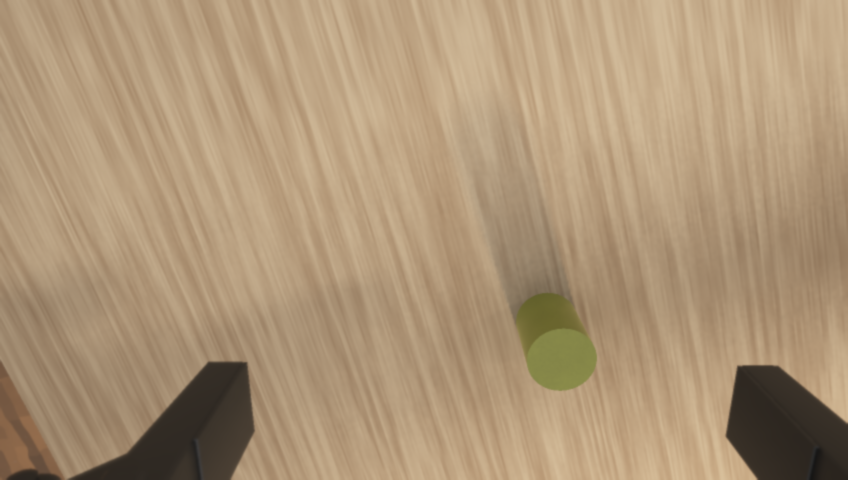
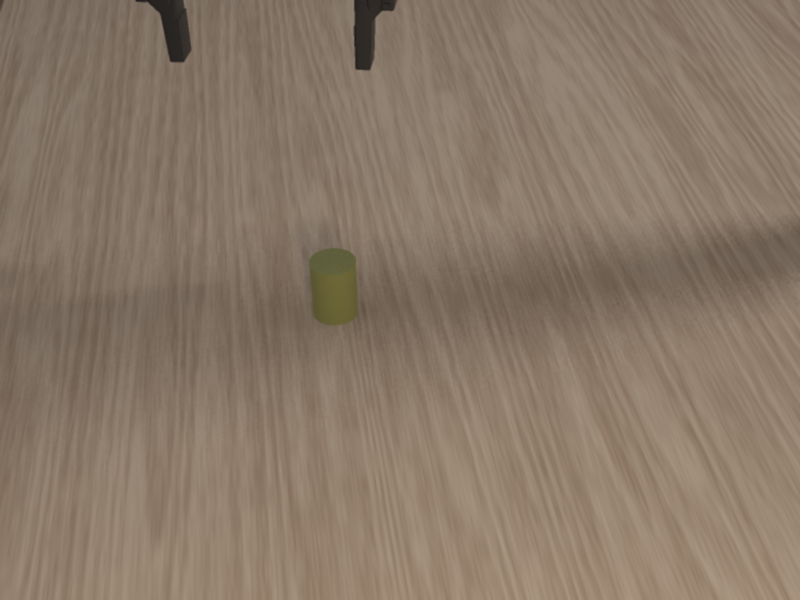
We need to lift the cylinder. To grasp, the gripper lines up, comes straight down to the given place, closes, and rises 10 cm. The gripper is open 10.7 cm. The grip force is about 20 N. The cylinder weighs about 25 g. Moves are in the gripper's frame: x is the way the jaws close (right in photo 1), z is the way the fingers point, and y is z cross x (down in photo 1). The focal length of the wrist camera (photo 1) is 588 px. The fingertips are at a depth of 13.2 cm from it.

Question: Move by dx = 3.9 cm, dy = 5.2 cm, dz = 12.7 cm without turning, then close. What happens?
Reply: It's held firmly, and lifts cleanly.

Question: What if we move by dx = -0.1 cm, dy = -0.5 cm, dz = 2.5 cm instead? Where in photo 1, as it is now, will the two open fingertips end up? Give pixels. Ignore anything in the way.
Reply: [274, 329] and [684, 332]

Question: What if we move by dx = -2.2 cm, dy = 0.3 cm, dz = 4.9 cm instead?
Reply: [231, 317] and [580, 319]

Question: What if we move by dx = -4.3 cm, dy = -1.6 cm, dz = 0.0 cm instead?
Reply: [50, 330] and [537, 333]

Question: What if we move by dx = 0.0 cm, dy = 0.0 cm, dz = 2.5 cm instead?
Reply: [278, 345] and [684, 348]

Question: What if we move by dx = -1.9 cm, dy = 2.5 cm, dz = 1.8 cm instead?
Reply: [208, 440] and [610, 444]

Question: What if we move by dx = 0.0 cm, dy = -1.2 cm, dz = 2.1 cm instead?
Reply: [272, 310] and [698, 312]

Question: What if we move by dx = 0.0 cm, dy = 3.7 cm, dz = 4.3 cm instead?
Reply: [305, 424] and [648, 428]
